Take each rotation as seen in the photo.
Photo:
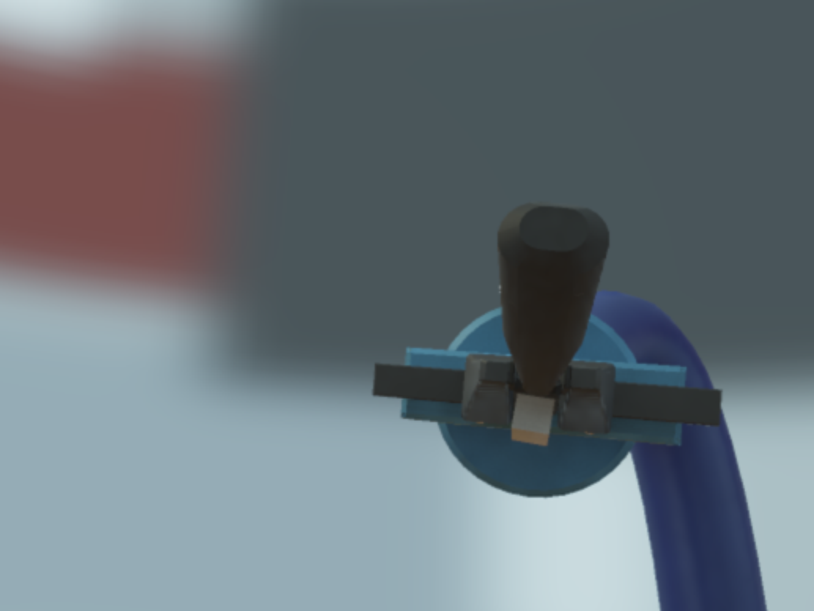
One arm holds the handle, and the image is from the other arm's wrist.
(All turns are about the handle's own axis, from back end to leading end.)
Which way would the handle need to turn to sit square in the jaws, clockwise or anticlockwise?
anticlockwise

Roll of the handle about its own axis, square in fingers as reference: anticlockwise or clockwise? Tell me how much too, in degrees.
5° clockwise

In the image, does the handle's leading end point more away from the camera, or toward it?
toward
